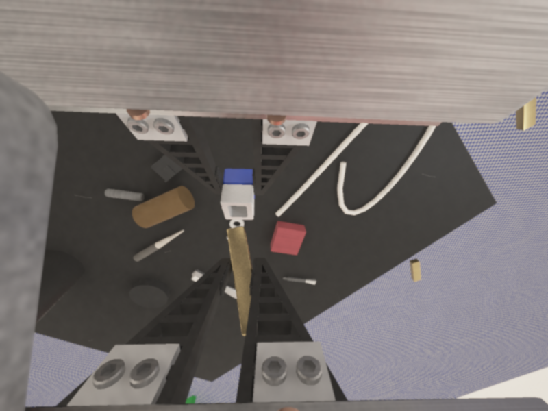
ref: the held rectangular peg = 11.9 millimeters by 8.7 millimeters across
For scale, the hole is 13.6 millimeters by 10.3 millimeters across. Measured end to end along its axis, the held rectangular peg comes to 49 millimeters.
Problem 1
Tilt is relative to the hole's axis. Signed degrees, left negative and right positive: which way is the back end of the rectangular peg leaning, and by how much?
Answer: +13°
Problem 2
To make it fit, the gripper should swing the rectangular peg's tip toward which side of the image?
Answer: Right
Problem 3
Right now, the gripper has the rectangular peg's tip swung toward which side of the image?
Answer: Left
